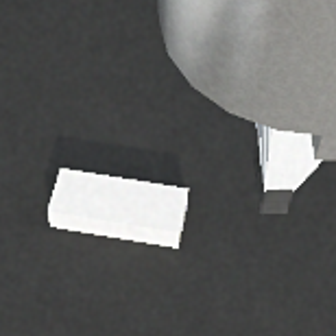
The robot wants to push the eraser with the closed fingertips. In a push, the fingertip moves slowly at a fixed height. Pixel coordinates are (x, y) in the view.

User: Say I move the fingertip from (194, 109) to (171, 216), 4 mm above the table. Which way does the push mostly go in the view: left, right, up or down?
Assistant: down

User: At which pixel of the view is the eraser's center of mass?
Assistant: (119, 207)

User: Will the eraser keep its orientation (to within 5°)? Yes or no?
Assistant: No
